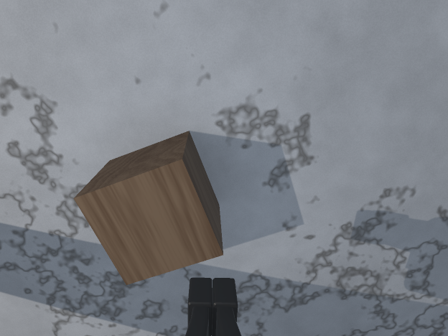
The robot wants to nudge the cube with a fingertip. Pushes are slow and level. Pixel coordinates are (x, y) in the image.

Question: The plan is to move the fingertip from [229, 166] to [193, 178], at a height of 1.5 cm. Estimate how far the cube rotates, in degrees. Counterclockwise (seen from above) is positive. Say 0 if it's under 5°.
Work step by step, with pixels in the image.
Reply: In the image, it goes mostly left.
The center of mass is at [160, 202]. Projected to the push's height, it's at [163, 191].
The push's line passes through the center of mass.
Pushing left, through the center of mass, slides it with almost no turn.
Answer: 0
